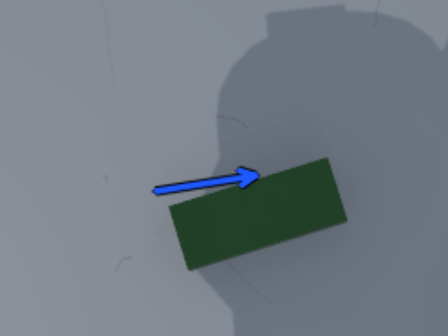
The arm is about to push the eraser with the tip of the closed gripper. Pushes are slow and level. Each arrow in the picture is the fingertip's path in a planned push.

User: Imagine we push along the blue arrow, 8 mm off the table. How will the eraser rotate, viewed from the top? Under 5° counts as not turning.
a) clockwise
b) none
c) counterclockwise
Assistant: b
